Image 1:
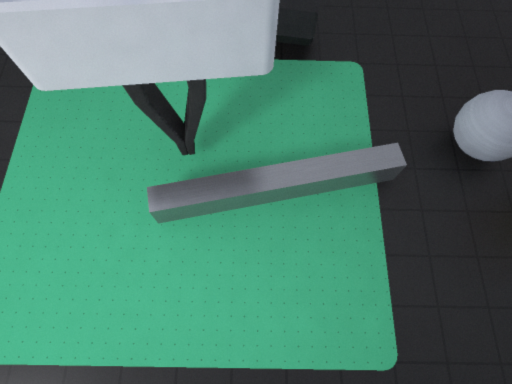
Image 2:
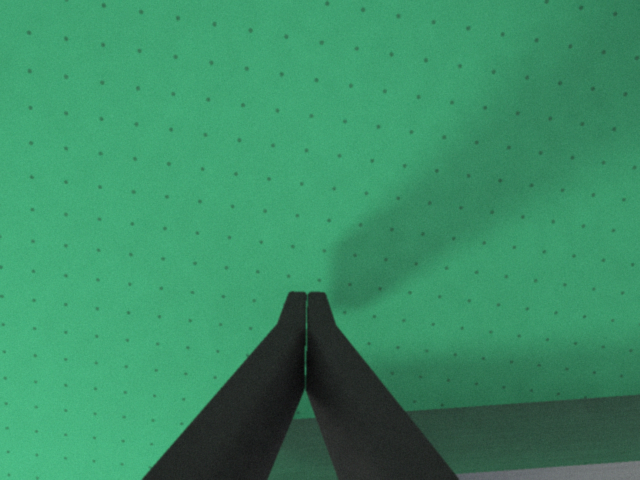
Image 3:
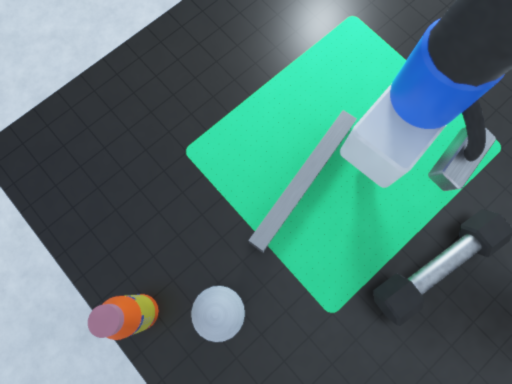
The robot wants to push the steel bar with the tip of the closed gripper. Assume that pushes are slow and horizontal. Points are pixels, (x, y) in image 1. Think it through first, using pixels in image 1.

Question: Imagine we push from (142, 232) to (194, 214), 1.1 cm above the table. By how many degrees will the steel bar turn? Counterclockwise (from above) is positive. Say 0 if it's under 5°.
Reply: Center of mass: (278, 183)
The line of the push goes through the center of mass.
That leaves almost no lever to turn it.
Answer: 0
